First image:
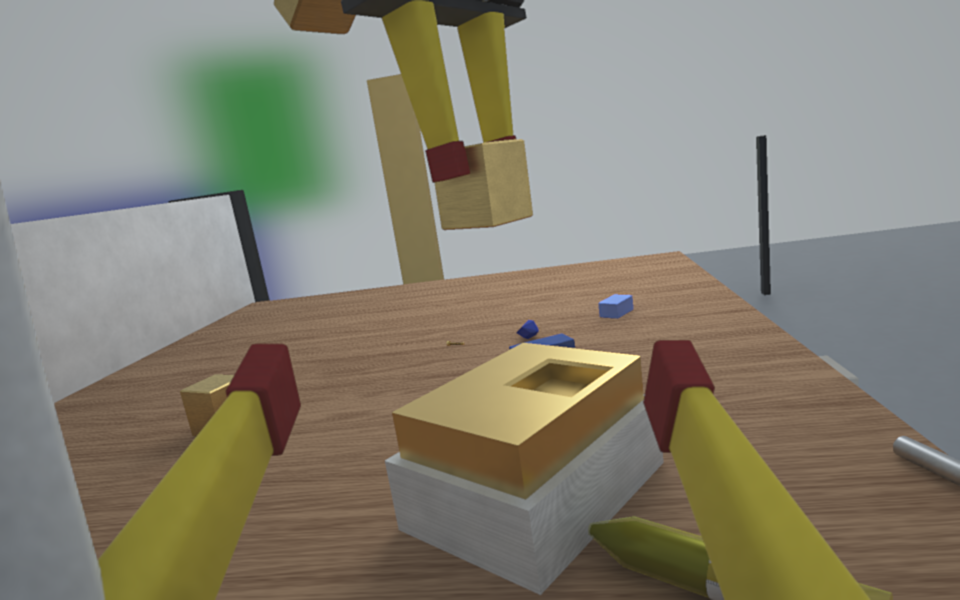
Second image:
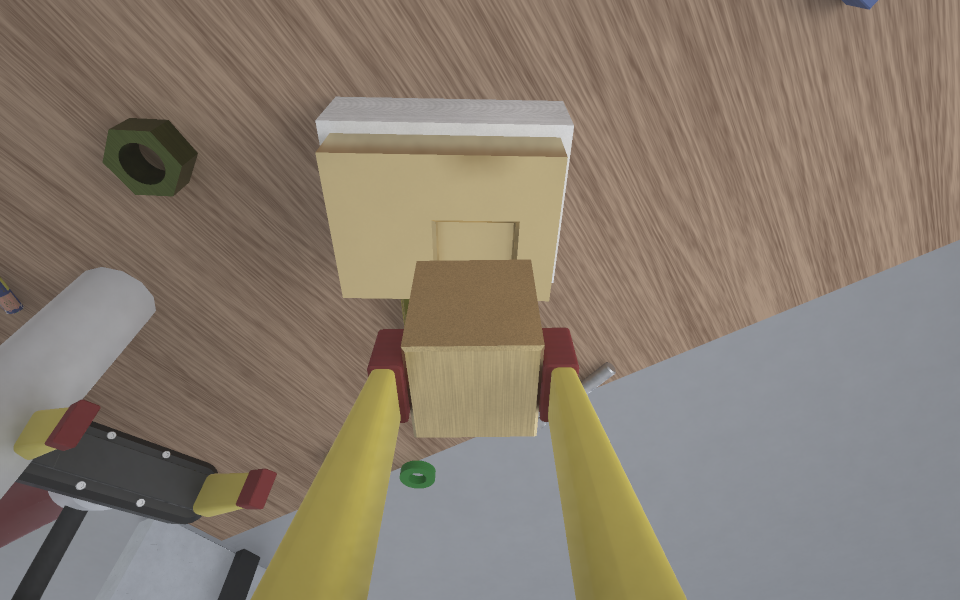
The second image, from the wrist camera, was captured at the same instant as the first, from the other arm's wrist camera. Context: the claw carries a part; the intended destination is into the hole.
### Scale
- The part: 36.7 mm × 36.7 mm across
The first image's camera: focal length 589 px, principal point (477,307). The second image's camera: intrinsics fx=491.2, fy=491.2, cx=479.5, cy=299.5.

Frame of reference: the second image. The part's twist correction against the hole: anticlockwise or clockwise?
The twist correction is clockwise.
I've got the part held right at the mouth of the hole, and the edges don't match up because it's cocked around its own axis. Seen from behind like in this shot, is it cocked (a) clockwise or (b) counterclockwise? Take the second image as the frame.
b
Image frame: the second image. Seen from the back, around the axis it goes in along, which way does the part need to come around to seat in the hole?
Clockwise
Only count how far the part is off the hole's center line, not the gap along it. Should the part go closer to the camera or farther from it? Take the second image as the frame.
Farther
